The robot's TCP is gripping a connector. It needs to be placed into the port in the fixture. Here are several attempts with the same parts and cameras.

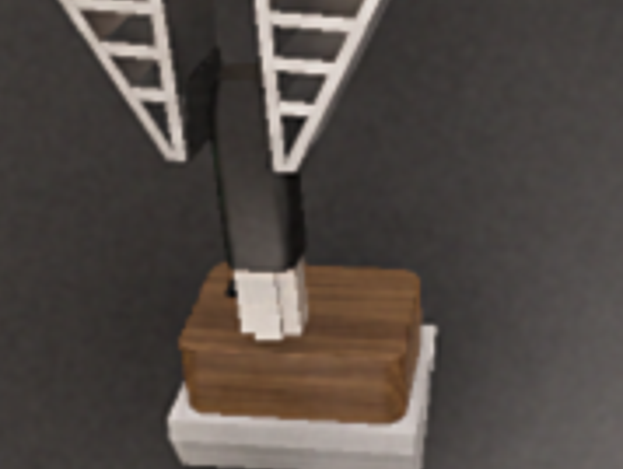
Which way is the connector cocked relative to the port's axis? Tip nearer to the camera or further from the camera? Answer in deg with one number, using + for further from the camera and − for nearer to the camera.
-4.6
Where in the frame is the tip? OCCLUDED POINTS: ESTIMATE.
[275, 325]
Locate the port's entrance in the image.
[255, 288]
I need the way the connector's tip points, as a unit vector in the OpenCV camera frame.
[0.05, 0.89, 0.45]

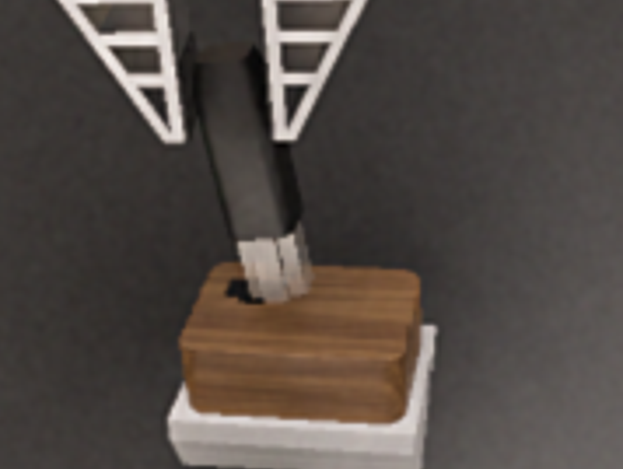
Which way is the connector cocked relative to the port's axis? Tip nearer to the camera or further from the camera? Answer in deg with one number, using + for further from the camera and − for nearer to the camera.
-2.9
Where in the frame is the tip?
[283, 288]
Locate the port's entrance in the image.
[255, 288]
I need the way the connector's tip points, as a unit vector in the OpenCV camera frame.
[0.15, 0.86, 0.48]

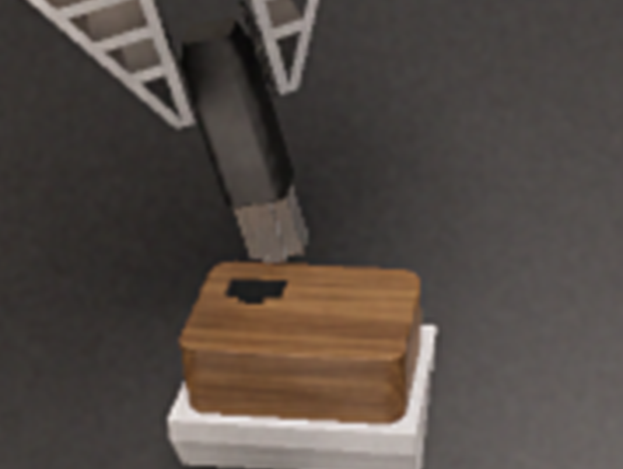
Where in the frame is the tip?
[280, 248]
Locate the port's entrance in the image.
[255, 288]
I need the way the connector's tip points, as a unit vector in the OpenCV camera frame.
[0.21, 0.83, 0.52]

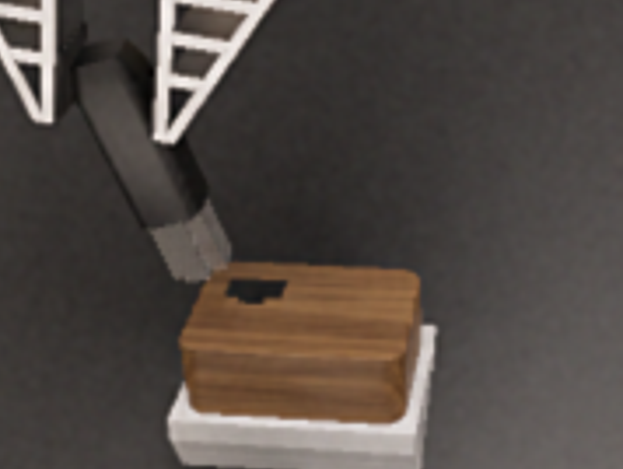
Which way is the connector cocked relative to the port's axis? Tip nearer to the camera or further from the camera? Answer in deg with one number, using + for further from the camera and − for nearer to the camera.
0.6
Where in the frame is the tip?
[204, 265]
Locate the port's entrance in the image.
[255, 288]
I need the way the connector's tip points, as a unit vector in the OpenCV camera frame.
[0.29, 0.79, 0.55]
